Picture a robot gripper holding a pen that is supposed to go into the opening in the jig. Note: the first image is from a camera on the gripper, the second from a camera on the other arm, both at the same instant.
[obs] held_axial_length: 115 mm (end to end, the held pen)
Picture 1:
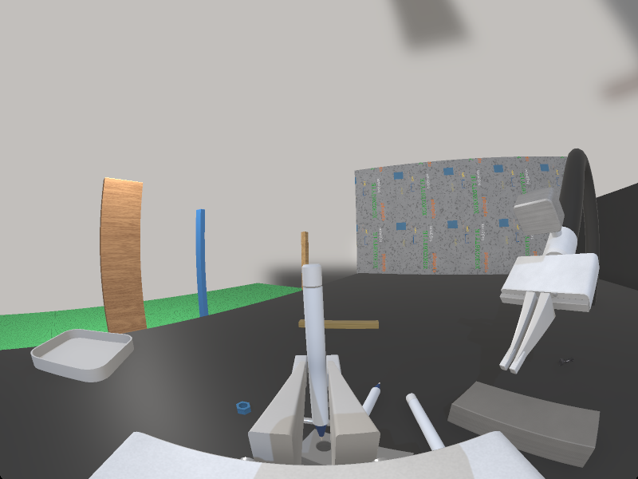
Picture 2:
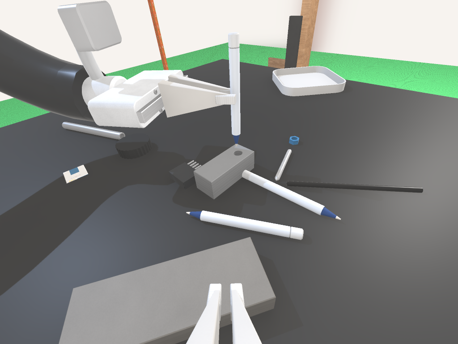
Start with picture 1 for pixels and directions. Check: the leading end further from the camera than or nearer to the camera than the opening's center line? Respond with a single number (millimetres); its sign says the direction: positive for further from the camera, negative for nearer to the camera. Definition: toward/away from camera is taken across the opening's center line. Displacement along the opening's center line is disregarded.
-1.7
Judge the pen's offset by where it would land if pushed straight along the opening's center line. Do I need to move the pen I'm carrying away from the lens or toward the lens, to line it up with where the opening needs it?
I need to move it away from the lens.
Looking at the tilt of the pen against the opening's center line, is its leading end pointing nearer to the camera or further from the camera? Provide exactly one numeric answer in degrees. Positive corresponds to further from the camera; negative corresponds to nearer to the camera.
-1
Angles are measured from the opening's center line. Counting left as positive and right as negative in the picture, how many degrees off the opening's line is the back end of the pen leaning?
2°
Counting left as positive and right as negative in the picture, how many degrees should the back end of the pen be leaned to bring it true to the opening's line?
-2°
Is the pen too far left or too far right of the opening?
left
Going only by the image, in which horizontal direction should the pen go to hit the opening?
Rightward
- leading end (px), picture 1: [321, 439]
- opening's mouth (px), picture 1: [324, 445]
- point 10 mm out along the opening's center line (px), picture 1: [324, 436]
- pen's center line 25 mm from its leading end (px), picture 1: [320, 412]
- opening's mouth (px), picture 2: [237, 152]
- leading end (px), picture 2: [236, 146]
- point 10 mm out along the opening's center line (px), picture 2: [237, 145]
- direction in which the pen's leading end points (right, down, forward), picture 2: [0.05, 0.79, 0.62]
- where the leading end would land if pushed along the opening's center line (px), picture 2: [236, 152]
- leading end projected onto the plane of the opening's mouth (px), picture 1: [321, 447]
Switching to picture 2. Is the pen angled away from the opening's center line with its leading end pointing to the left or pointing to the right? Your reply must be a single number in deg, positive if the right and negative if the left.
-1
